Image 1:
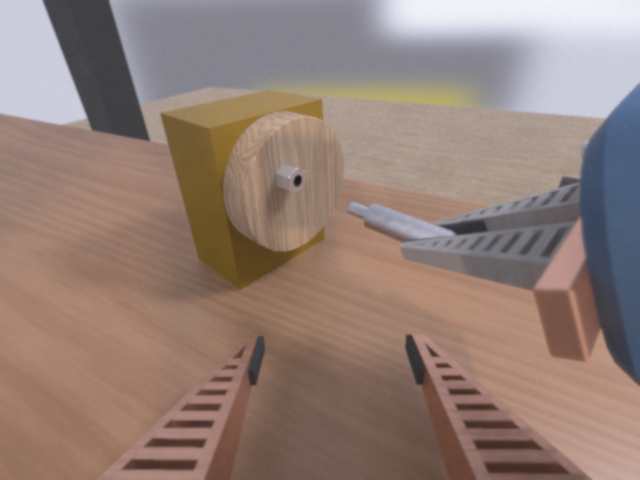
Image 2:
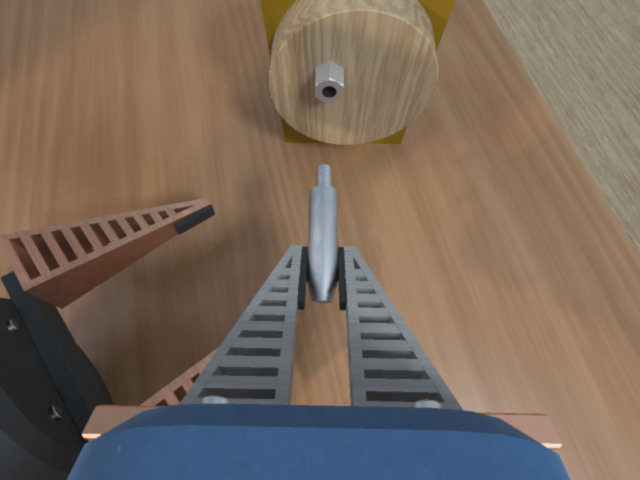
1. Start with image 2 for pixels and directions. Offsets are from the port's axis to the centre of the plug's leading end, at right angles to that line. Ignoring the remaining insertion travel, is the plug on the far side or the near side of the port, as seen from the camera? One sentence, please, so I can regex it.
It is on the far side.

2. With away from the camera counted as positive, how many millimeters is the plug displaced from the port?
2.3 mm

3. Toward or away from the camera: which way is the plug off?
Away from the camera

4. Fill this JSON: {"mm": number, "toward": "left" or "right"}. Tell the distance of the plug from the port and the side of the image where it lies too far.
{"mm": 1.7, "toward": "left"}

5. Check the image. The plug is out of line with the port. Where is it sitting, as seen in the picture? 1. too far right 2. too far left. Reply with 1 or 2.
2
